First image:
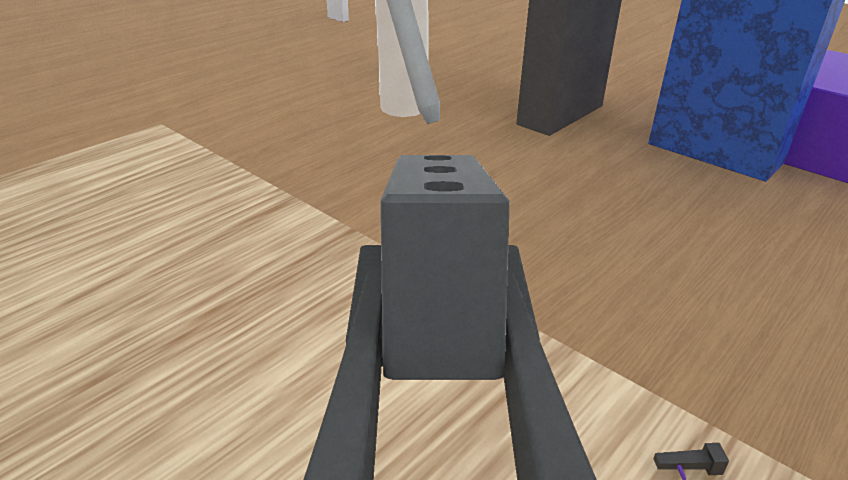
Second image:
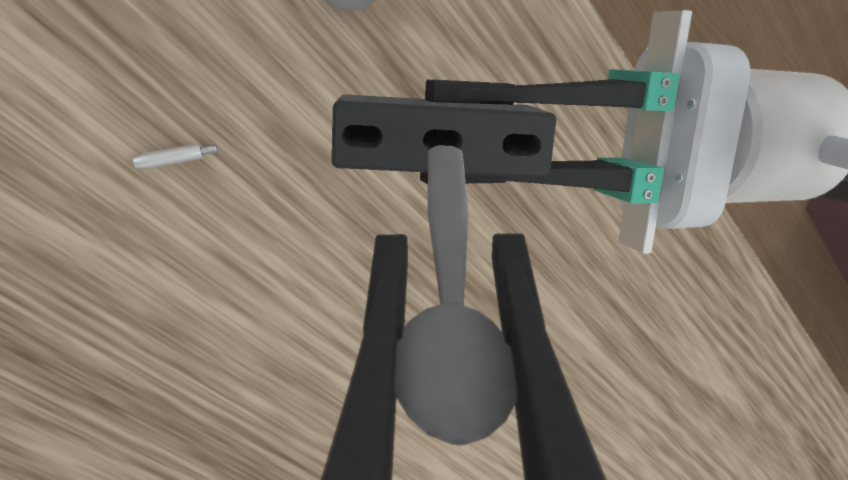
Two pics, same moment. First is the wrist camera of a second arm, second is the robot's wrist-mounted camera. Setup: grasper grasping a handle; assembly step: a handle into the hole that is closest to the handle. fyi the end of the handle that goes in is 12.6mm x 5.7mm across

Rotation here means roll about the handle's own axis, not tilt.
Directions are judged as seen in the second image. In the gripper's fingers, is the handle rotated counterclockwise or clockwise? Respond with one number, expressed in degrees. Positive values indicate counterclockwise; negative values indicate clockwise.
-4
